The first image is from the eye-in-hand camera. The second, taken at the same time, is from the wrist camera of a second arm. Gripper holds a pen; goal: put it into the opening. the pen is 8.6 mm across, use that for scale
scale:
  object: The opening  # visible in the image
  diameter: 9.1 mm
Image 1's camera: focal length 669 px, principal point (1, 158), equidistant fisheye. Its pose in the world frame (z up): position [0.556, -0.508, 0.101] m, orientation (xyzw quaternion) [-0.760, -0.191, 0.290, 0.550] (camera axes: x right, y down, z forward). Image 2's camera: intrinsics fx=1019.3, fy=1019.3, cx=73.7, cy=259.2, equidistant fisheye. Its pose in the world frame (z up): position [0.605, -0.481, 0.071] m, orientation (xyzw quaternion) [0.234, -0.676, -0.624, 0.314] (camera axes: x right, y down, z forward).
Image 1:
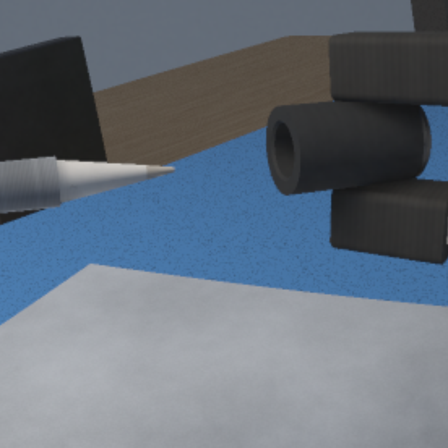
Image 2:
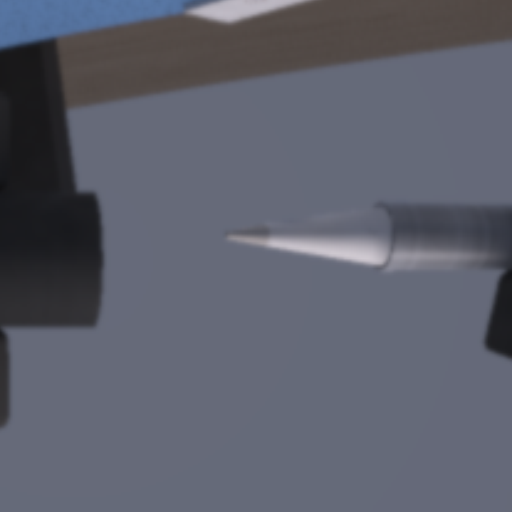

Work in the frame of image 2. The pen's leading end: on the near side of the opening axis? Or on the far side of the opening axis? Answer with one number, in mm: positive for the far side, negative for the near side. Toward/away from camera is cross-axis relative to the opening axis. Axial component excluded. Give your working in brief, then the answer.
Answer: Image 2: leading end at (226, 234), opening at (93, 259)
Image 1: leading end at (174, 169), opening at (282, 150)
Let g be the gap along the axis, d the offset away from image 2's camera, and s the offset downward in image 2
s ≈ -2.9 mm
In image 2 it looks 15.9 mm out along the axis: 0.99 g - 0.14 d = 15.9
In image 1 it looks 18.8 mm out along the axis: 0.92 g + 0.37 d - 0.08 s = 18.8
Solving: g = 17.1 mm, d = 7.6 mm
Answer: 7.6
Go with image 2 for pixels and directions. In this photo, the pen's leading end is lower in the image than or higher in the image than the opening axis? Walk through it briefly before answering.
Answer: Leading end at (226, 234), opening at (93, 259)
Gap along the axis ≈ 17.1 mm
Pushed straight in, it lands at (84, 234)
Its miss has a component of 25.4 px toward the top of the picture
Scale that way ≈ 8.84 px/mm
Offset = 25.4 / 8.84 = 2.9 mm
Answer: higher
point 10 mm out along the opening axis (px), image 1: (226, 156)
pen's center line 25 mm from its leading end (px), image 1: (28, 184)
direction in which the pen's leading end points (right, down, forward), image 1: [0.99, -0.10, -0.03]
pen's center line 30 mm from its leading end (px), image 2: (448, 236)
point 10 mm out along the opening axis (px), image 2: (182, 259)
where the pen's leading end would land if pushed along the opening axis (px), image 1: (266, 159)
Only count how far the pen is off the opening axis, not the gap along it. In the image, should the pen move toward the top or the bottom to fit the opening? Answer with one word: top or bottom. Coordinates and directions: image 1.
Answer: top
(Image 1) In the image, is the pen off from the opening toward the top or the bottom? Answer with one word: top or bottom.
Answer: bottom
